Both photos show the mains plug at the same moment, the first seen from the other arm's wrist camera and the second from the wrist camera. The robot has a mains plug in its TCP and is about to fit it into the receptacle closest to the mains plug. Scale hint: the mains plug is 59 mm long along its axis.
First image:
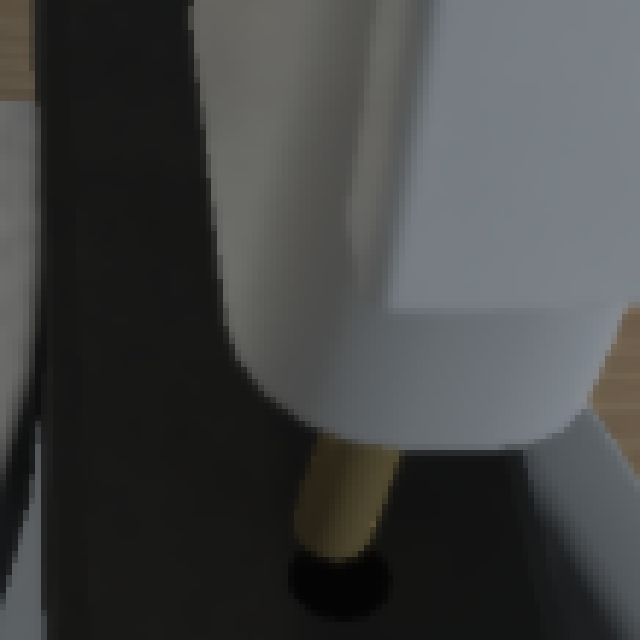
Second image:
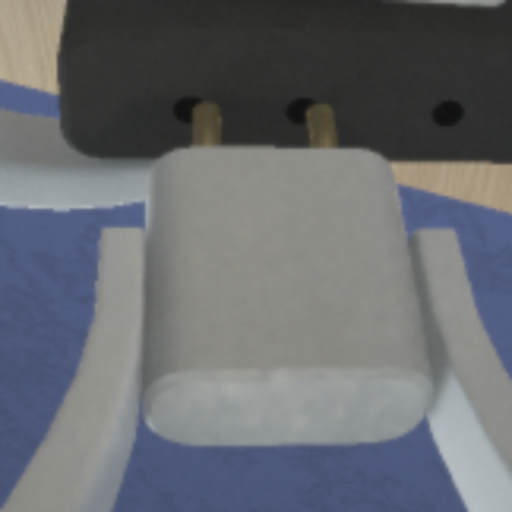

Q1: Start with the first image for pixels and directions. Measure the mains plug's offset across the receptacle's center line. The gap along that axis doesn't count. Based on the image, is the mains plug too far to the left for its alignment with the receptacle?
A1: Yes
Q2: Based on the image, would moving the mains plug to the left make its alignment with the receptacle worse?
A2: Yes
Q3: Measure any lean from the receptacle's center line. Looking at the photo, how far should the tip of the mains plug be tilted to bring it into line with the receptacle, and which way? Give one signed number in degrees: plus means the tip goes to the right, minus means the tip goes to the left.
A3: 6°
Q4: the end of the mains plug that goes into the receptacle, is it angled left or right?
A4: left
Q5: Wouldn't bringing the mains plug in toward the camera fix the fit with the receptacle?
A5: Yes
